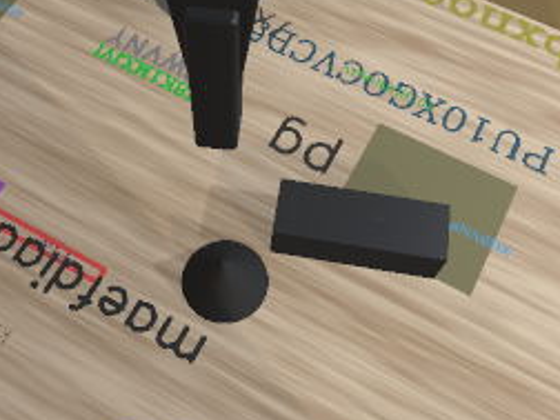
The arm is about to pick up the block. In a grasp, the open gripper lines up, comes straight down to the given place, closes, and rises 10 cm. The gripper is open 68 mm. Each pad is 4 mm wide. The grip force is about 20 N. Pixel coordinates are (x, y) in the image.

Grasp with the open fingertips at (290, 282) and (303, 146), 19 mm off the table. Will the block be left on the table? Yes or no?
No
